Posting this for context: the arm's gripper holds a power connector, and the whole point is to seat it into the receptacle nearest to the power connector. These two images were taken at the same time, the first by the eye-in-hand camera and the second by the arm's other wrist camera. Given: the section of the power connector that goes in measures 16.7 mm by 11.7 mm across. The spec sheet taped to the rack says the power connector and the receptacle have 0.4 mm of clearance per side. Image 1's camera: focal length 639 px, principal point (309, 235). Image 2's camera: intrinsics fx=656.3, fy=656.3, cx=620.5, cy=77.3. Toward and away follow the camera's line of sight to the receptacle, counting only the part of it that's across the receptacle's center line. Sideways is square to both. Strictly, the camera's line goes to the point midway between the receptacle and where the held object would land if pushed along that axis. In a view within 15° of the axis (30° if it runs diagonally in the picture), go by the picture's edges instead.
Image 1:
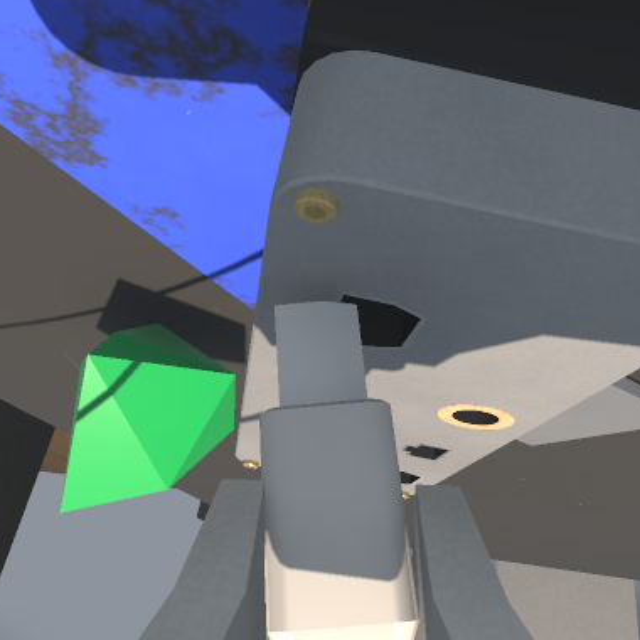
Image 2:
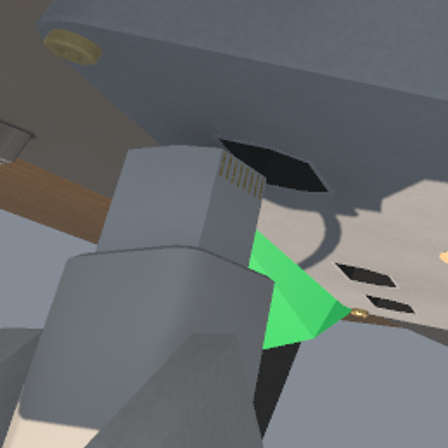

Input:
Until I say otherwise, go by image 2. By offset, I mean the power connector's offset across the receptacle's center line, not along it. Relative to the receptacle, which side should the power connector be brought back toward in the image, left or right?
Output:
Right

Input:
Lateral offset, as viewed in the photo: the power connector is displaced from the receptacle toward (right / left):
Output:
Left

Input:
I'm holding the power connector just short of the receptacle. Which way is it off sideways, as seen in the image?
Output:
Left.

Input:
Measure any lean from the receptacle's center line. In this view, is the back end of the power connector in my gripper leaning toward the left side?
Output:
No

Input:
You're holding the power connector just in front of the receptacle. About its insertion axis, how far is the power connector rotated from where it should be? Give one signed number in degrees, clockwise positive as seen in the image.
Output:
-11.2°

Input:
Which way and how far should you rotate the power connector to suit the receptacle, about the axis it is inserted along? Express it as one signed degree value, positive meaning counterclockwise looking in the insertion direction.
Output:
-11.2°
